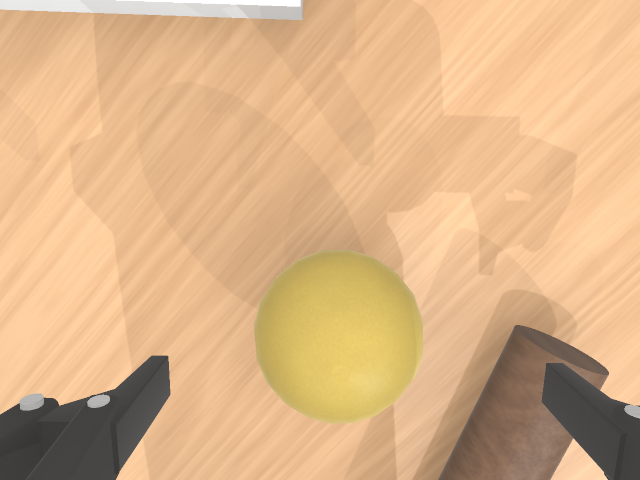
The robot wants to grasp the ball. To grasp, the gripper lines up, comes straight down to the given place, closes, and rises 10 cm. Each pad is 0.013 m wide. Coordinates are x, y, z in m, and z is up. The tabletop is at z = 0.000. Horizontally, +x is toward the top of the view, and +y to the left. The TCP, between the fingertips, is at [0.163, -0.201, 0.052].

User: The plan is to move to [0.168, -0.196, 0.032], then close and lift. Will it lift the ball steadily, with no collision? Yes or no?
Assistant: Yes

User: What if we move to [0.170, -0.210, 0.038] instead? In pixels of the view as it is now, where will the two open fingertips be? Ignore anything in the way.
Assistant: [213, 333] and [553, 339]

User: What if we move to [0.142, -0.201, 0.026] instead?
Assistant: [200, 393] and [502, 399]

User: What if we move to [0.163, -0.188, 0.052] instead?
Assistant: [124, 375] and [498, 382]

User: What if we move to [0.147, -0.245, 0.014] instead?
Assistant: [321, 366] and [605, 371]

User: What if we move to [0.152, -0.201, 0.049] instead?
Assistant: [176, 402] and [534, 409]
